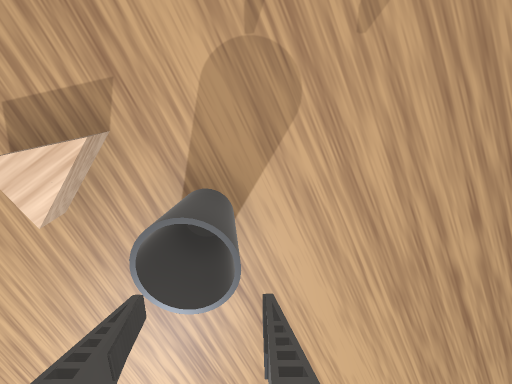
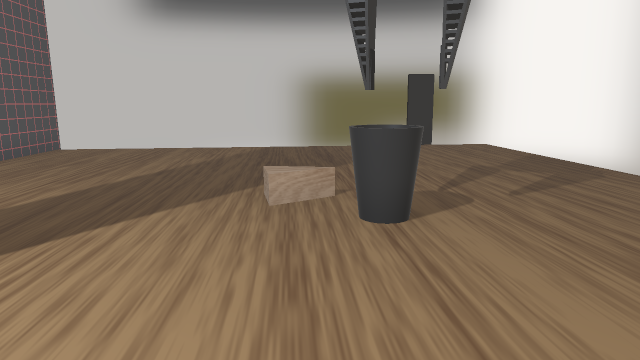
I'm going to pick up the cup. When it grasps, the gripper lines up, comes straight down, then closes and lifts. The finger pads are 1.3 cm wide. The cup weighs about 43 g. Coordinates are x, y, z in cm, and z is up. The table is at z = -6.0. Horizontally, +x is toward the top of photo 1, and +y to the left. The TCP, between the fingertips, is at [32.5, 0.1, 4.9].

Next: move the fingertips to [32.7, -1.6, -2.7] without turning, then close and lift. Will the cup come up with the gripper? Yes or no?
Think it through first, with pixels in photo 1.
Open fingertips: [207, 229] and [284, 229]
Their height above the table: 3.3 cm
Way in: clear.
The fingers overlap it by 4.6 cm from their tips.
Width at the pads: 0.8 cm
Once gripped, the pads press on it about 10° from head-on.
Weight: about 43 g
Center of mass: [198, 235], 2.6 cm horizontally from the middle of where it's gripped
The pads can hold that.
Answer: Yes
